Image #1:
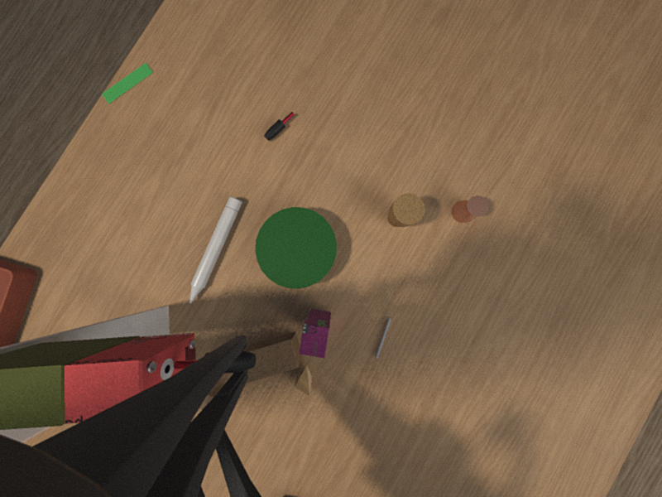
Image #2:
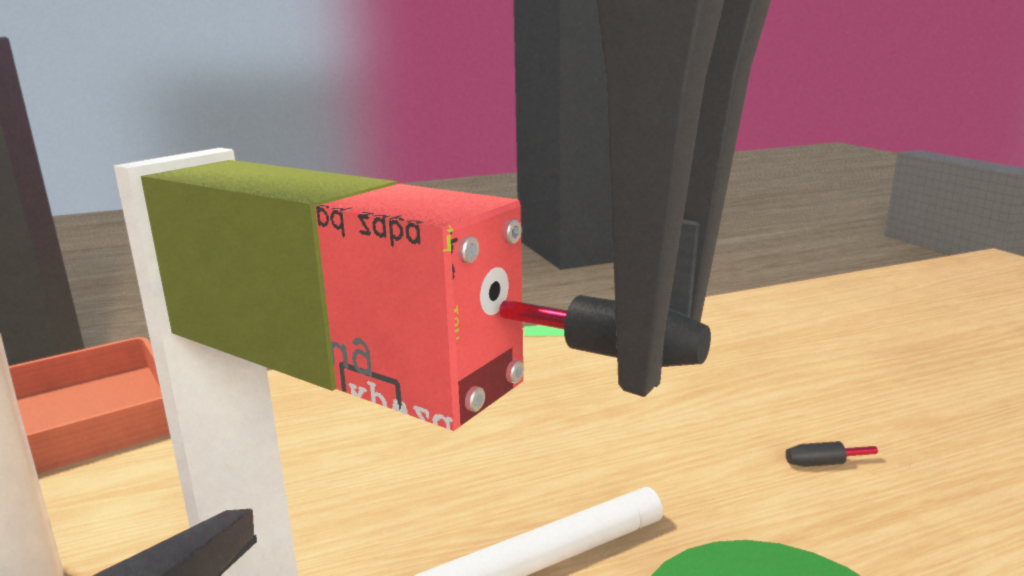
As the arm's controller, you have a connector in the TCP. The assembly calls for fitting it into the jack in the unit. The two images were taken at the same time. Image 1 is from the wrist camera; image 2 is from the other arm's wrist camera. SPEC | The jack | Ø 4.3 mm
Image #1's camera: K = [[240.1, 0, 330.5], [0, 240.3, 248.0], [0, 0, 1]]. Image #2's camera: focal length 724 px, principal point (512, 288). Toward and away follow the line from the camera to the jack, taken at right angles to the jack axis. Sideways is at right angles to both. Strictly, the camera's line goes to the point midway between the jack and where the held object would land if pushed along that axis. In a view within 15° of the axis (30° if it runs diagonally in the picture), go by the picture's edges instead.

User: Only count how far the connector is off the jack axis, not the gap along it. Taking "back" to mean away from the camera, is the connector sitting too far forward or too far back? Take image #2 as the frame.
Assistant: too far back
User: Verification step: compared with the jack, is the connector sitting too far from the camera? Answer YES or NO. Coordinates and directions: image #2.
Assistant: YES
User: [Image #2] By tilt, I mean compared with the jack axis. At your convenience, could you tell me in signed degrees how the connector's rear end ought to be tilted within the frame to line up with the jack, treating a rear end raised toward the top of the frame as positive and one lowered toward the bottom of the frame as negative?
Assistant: -2°
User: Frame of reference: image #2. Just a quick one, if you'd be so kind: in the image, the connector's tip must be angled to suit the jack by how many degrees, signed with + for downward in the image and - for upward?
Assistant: -2°
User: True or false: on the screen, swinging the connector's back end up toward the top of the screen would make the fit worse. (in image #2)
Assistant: True
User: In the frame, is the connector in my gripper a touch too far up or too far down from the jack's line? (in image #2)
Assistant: down
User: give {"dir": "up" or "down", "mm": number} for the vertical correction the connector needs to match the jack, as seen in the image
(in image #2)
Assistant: {"dir": "up", "mm": 3.2}
